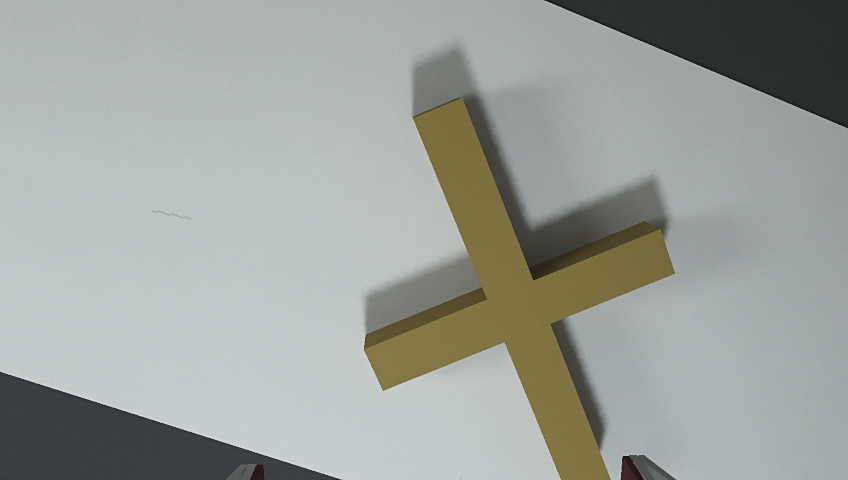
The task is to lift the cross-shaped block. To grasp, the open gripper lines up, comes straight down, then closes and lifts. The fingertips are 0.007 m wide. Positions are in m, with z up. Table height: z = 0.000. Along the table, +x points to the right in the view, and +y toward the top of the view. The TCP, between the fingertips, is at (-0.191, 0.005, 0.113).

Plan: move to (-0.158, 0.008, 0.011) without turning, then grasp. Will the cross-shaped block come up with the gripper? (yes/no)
yes

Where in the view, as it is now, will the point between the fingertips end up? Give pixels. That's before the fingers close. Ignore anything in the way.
(514, 310)

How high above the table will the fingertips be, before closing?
0.011 m
